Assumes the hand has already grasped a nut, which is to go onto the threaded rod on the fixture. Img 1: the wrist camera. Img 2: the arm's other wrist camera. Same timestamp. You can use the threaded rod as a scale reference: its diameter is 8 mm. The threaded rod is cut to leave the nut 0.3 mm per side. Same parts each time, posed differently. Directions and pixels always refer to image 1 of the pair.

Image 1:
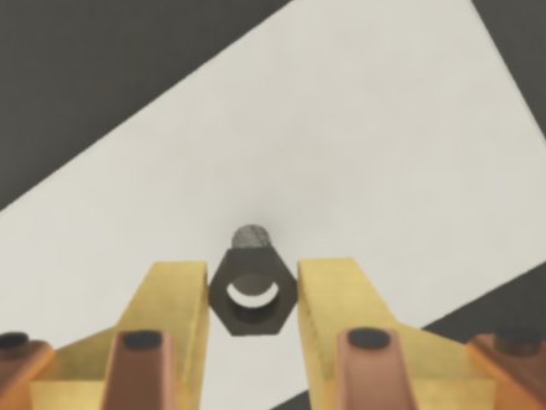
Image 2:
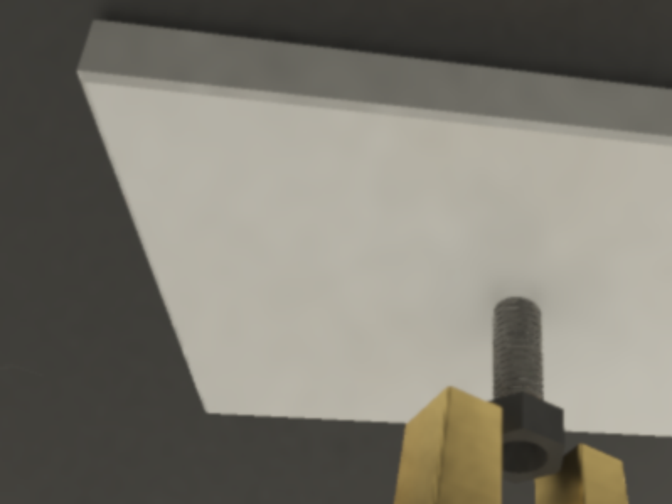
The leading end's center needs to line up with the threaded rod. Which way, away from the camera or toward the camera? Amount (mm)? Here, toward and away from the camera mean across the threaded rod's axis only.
0.0 mm

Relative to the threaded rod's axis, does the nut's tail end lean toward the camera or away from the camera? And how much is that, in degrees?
0°

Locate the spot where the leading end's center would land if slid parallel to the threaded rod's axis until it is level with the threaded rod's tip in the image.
x=252, y=276

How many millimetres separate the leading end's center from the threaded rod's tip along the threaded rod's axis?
2.9 mm

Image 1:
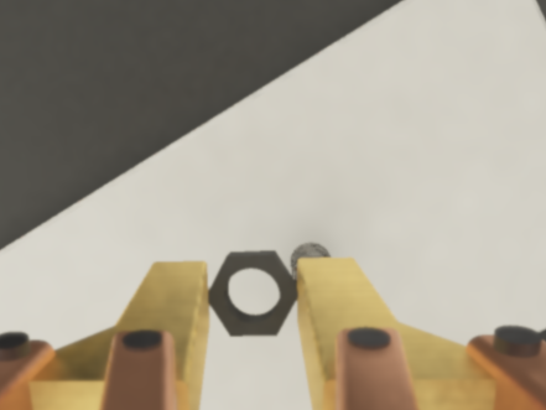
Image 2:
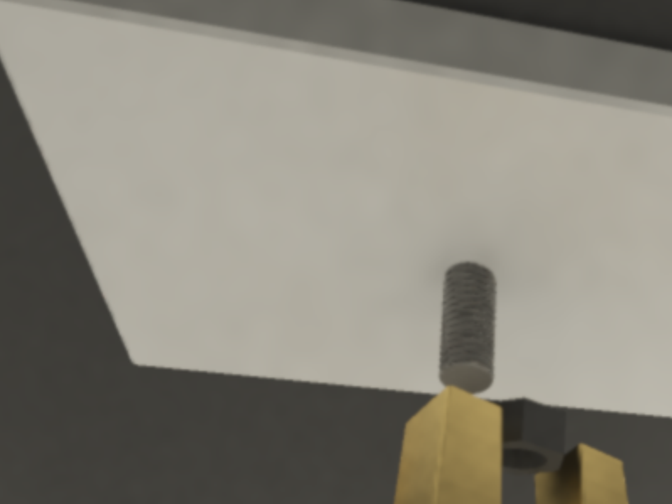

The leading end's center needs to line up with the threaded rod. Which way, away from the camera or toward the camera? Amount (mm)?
away, 2.1 mm

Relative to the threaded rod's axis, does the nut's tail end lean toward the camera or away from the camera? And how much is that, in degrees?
toward, 9°

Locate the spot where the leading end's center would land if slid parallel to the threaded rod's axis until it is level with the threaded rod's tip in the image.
x=254, y=286

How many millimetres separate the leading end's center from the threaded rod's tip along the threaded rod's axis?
1.3 mm
